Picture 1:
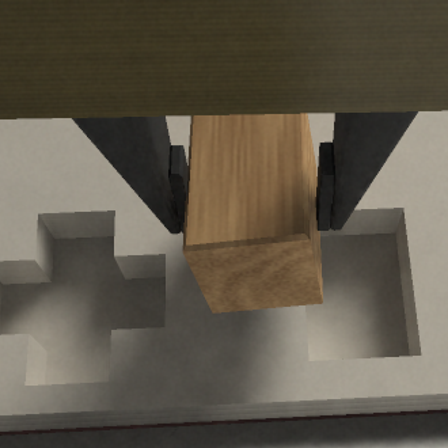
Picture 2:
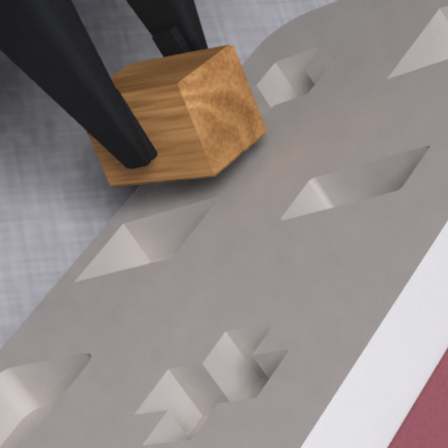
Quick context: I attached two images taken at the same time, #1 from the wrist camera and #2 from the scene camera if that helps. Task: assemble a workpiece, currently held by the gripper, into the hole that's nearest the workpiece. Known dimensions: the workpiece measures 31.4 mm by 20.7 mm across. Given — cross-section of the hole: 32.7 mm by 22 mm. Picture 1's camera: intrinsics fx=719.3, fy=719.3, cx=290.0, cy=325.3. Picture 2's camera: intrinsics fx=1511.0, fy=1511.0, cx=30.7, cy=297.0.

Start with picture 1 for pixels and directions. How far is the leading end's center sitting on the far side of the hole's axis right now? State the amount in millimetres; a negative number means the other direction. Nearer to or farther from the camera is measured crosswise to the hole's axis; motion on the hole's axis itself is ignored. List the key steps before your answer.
Picture 1: leading end at (267, 240), hole at (358, 281)
Picture 2: leading end at (188, 161), hole at (146, 239)
Let g be the gap along the axis, d the offset away from picture 1's camera, and s the offset to the right in picture 1
s ≈ -18.7 mm
In picture 1 it looks 3.6 mm out along the axis: 0.41 g + 0.9 d + 0.14 s = 3.6
In picture 2 it looks 8.7 mm out along the axis: 0.95 g - 0.27 d - 0.17 s = 8.7
Solving: g = 6.9 mm, d = 3.8 mm
Answer: 3.8
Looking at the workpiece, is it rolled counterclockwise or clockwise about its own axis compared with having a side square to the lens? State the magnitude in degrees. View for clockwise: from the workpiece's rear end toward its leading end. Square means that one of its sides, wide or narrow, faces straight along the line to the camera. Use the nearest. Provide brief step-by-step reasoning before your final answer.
Across its leading end, its midline runs from (219, 245) to (316, 235)
Square to the camera, that would run from (220, 254) to (314, 226)
So it's rolled about 13° clockwise
Answer: clockwise, 13 deg
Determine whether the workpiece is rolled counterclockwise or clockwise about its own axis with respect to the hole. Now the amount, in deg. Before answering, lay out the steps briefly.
Across its leading end, its midline runs from (219, 245) to (316, 235)
Matched to the hole, that would run from (219, 246) to (316, 234)
So it's rolled about 1° clockwise
Answer: clockwise, 1 deg
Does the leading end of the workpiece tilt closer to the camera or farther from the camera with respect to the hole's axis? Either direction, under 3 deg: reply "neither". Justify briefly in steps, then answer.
Leading end at (267, 240)
20 mm back along its center line: (247, 174)
If it were straight, that would be at (265, 186)
The difference has a component of 12.4 px farther from the camera
At about 5.12 px/mm, that's 12.4 / 5.12 = 2.4 mm
Its rear end leans asin(2.4 / 20) = 7° that way, so its leading end points closer to the camera
Answer: closer
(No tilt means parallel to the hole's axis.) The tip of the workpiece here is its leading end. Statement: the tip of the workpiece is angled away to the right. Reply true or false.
true
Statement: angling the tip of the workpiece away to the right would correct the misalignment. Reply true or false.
false
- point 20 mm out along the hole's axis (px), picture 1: (369, 235)
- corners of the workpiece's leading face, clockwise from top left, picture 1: (221, 185), (313, 175), (319, 302), (217, 311)
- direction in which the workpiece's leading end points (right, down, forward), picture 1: [0.14, 0.46, 0.87]
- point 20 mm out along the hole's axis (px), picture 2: (95, 169)
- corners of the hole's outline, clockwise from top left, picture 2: (123, 223), (221, 195), (171, 257), (73, 282)
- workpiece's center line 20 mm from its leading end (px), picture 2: (155, 81)
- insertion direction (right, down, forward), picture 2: [0.58, 0.76, 0.30]
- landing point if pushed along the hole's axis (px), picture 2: (205, 185)
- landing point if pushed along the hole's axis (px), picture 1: (268, 255)
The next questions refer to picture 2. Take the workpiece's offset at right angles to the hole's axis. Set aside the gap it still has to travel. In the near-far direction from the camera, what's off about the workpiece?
It's too far from the camera.
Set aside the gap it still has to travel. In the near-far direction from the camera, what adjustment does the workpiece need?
Move it nearer the camera.
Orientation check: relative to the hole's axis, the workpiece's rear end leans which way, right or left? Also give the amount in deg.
right, 12 deg
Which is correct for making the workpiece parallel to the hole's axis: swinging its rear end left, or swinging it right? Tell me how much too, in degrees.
left, 12 deg
